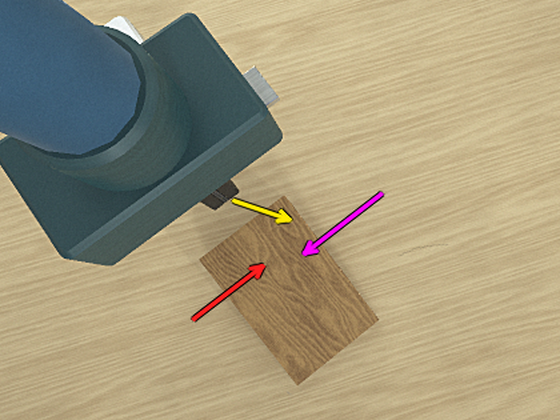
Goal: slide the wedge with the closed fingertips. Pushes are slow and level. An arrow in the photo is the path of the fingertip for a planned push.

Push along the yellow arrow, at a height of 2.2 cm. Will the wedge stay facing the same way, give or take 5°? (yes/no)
no
